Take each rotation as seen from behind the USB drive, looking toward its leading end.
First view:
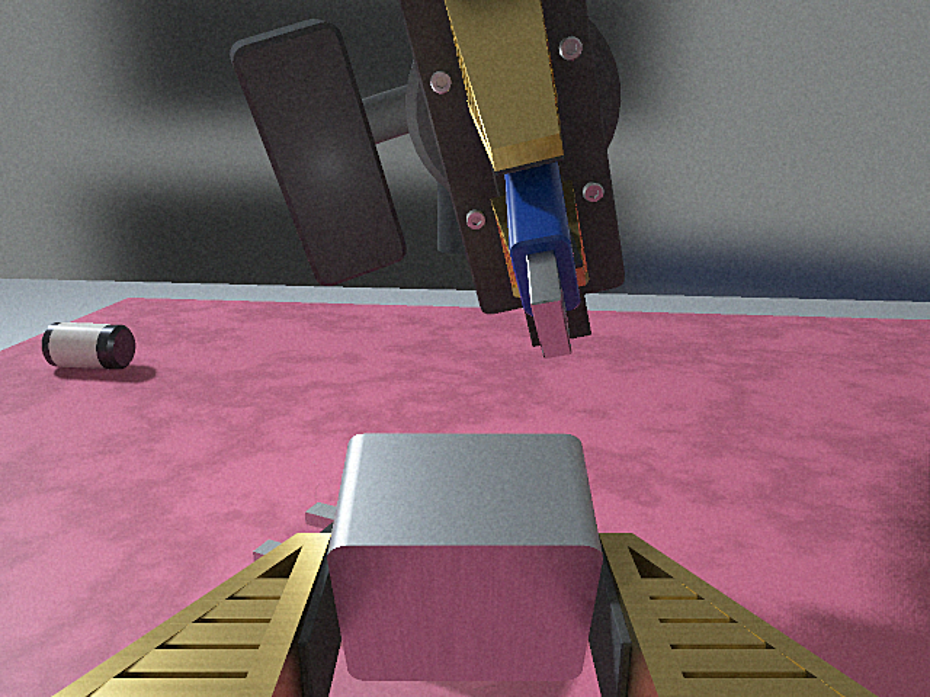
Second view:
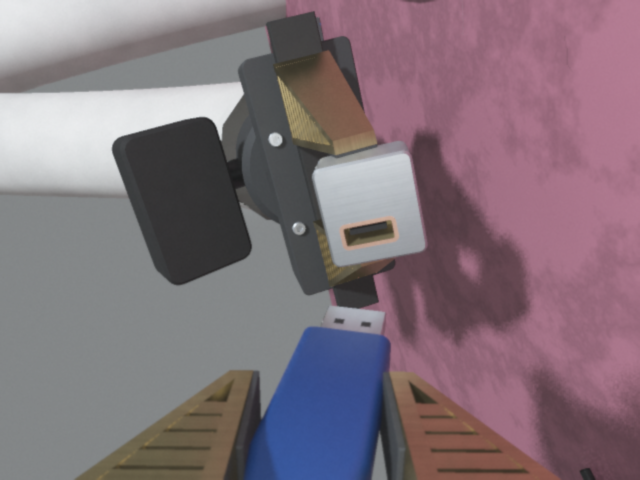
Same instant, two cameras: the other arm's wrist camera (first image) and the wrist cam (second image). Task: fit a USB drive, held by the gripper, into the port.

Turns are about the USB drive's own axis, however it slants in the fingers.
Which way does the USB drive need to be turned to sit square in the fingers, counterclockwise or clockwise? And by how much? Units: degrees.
0°

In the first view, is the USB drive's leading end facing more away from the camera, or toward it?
Toward

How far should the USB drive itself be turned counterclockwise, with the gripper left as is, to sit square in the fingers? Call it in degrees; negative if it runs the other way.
0

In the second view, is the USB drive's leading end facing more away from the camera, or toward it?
Away
